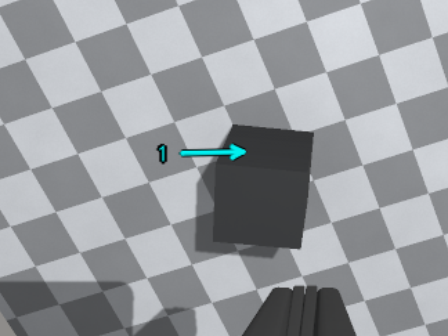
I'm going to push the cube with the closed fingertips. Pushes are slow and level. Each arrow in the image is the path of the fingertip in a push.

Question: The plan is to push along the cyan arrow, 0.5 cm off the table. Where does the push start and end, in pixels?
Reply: From [182, 153] to [243, 151]

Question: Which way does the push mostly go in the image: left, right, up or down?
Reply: right

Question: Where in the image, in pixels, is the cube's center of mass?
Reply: [265, 184]

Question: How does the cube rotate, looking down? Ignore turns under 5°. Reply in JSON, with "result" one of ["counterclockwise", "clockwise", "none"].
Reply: {"result": "clockwise"}
